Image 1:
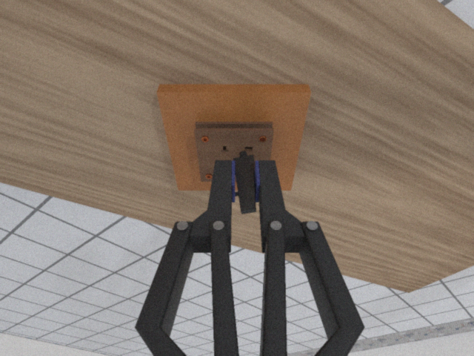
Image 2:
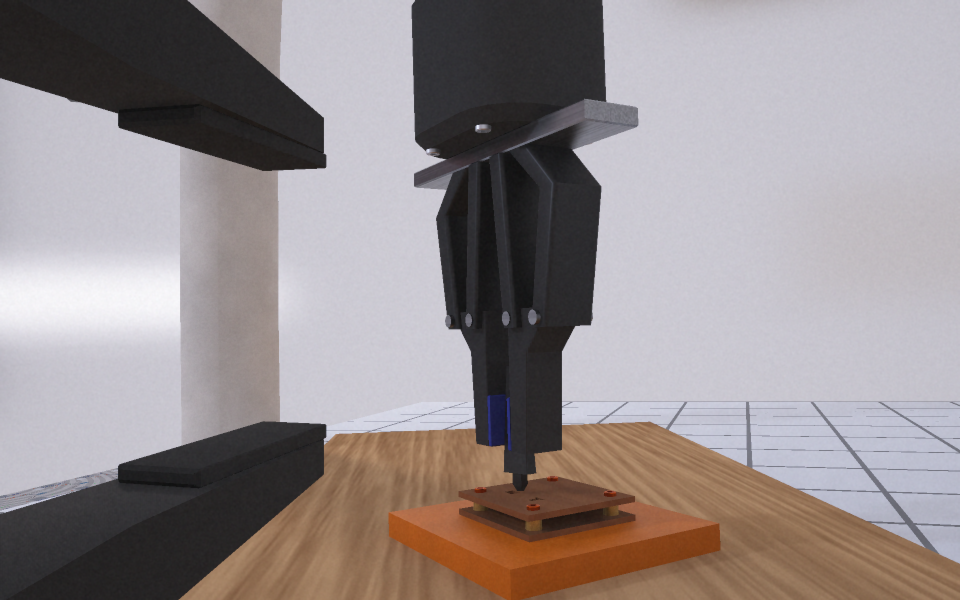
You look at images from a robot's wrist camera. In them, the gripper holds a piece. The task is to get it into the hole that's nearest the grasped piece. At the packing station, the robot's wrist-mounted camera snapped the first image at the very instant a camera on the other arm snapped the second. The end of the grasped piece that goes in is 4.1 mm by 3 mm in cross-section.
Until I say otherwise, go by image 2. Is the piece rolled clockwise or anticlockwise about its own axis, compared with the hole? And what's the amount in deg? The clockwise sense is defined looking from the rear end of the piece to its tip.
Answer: Unclear from this view: probably between 18° clockwise and 17° anticlockwise. I'd look again from closer, or from another side.
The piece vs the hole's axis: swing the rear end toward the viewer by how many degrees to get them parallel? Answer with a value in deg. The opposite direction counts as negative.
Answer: +3
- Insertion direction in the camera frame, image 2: [0.03, 1.00, -0.04]
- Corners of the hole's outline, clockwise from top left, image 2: (504,491), (512,490), (519,492), (511,494)
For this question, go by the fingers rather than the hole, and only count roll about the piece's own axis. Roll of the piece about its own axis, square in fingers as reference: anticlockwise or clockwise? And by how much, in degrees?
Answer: Hard to tell from this view: somewhere between 1° anticlockwise and 36° anticlockwise. A closer look or another angle would help.
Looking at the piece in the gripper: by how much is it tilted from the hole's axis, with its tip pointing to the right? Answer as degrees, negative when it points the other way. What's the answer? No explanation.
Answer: 0
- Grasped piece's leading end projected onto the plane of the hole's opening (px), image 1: (243,150)
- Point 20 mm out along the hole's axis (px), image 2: (510,432)
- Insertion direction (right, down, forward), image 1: [0.00, -0.73, 0.68]
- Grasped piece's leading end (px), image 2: (520,490)
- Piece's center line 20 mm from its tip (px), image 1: (245,178)
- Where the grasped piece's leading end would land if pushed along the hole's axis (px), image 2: (520,493)
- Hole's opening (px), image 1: (248,149)
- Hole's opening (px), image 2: (512,492)
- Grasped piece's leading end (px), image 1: (243,151)
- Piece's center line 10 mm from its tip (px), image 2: (519,460)
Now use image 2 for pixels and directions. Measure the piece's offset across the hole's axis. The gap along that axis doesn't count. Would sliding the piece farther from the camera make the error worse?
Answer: No
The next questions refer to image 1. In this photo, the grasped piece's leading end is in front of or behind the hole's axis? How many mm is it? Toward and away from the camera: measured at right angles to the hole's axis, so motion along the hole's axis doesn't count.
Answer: 1.2 mm behind
